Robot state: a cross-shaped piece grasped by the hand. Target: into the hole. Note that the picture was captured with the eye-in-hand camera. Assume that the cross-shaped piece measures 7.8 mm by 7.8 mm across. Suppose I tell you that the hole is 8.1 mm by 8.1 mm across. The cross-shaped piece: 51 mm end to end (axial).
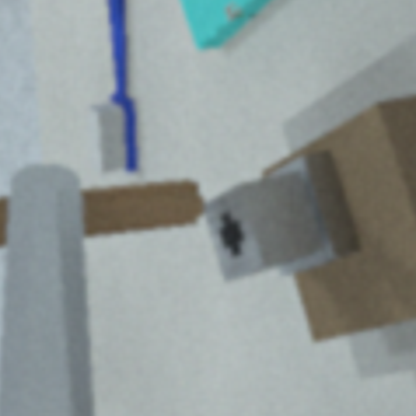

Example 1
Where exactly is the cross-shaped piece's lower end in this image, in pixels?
[195, 201]
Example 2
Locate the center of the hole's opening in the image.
[231, 234]
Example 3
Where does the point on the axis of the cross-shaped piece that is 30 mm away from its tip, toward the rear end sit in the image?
[37, 218]
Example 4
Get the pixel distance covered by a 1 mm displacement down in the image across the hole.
5.6
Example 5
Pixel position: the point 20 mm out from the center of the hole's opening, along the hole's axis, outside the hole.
[131, 260]
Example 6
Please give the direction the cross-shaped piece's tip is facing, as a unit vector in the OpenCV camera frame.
[0.95, -0.09, 0.31]
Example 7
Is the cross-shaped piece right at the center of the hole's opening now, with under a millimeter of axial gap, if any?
no
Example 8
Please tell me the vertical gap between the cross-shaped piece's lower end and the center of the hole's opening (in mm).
3.3 mm
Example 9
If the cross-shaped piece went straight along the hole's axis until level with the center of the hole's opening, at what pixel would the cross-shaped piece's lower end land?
[210, 197]
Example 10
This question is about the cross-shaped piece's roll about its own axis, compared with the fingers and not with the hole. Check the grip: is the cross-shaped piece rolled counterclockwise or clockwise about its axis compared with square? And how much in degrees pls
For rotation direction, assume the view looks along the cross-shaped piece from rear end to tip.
Unclear from this view: probably between 14° clockwise and 24° counterclockwise. A closer look or another angle would help.
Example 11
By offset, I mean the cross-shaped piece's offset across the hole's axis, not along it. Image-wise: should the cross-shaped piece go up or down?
Down
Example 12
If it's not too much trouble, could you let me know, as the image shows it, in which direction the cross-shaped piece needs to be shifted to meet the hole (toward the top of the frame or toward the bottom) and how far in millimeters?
Toward the bottom of the frame, 7.4 mm
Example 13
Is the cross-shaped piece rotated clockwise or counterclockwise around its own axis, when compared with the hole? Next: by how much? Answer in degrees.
Unclear from this view: somewhere between 54° clockwise and 16° clockwise. I'd look again from closer, or from another side.
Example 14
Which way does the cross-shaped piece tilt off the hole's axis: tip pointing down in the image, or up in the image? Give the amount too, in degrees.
down, 6°
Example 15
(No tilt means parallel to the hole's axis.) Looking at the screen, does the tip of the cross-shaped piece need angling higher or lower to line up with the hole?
Higher
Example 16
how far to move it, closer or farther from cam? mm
closer, 4.3 mm
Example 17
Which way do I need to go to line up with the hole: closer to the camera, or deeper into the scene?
Closer to the camera.
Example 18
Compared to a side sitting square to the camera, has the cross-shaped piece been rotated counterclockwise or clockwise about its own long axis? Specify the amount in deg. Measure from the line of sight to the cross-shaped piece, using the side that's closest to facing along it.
Unclear from this view: somewhere between 19° clockwise and 19° counterclockwise. I'd look again from closer, or from another side.
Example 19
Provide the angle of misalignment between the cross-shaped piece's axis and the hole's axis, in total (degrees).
6°
